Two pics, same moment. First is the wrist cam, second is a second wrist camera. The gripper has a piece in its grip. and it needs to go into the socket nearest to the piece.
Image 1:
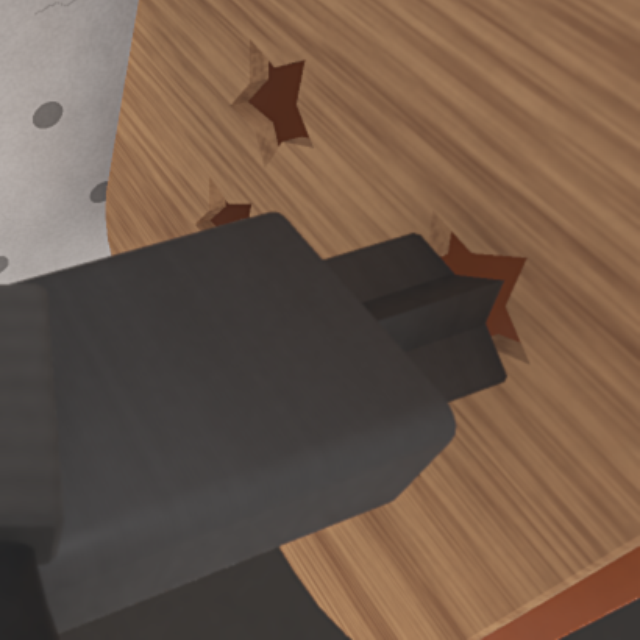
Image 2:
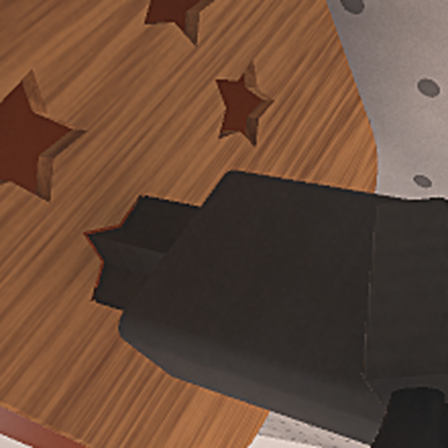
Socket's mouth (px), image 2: [130, 250]
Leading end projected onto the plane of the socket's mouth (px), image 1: [458, 307]
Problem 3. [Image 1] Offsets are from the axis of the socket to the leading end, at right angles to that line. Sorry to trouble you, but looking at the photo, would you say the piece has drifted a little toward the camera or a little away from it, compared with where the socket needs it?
away
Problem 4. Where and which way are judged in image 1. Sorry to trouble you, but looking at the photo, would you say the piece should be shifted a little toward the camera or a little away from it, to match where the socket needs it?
toward
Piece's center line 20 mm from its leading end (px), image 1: [262, 372]
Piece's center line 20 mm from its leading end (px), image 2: [249, 281]
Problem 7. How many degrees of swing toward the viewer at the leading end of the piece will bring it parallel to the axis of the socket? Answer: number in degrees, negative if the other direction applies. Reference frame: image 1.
0
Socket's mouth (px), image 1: [460, 294]
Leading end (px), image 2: [131, 251]
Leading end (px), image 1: [445, 311]
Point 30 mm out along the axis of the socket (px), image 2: [311, 295]
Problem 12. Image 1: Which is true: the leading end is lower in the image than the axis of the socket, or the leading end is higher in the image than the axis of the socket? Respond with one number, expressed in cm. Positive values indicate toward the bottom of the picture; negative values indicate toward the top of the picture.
0.11
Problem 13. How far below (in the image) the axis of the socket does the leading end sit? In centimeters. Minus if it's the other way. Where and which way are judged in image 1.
0.11
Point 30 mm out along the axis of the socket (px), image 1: [176, 388]
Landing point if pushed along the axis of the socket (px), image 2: [122, 249]
